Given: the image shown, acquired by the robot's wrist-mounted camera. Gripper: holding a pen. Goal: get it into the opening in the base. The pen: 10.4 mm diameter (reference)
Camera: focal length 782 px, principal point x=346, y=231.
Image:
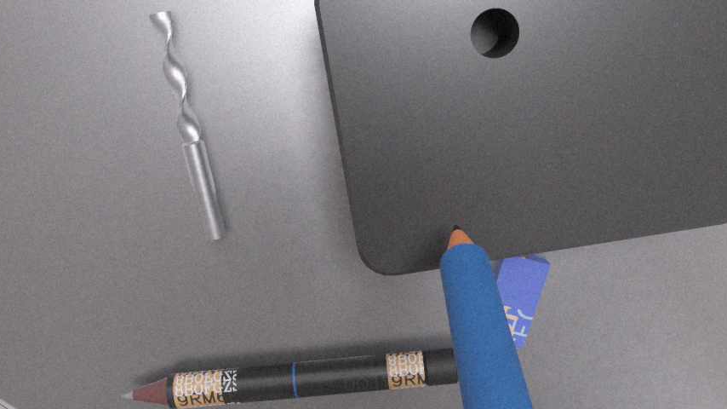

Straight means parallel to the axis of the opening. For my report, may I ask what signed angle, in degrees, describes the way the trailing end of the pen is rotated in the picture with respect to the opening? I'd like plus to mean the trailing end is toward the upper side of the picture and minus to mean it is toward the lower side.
-11.6°

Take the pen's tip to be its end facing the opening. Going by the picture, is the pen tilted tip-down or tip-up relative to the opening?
tip-up

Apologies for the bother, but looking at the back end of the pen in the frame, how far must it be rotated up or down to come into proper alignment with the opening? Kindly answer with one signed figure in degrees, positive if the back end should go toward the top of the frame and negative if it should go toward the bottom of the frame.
+11.6°

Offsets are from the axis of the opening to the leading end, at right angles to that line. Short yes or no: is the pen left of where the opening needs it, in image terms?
Yes

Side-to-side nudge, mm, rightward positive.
8.8 mm

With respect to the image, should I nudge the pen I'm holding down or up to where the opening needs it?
up

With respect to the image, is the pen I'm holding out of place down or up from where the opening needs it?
down
